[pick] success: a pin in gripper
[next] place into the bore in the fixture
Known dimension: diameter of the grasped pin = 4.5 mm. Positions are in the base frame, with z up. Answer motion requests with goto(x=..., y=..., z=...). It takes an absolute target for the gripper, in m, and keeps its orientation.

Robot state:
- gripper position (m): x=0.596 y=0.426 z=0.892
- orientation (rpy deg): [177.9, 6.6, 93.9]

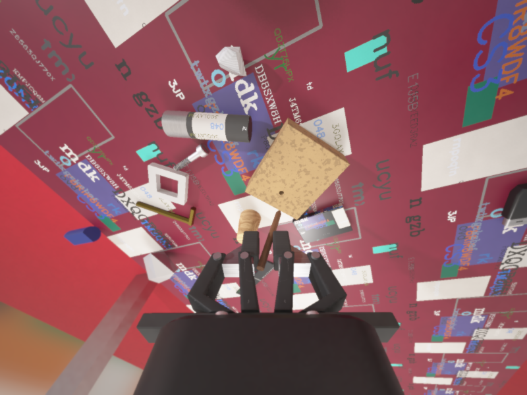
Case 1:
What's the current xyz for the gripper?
x=0.596 y=0.426 z=0.892
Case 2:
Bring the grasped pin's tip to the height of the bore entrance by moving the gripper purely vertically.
goto(x=0.596, y=0.426, z=0.864)
